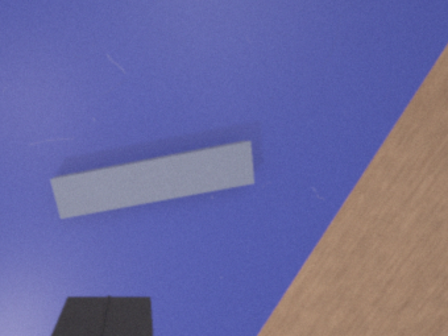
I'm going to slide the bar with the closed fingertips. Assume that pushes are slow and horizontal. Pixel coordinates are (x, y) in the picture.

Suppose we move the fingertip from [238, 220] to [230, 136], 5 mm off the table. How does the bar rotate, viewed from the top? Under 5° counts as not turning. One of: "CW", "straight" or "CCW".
CCW

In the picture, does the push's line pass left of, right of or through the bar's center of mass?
Right of it

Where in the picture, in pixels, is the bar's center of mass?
[152, 179]

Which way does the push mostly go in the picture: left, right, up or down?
up
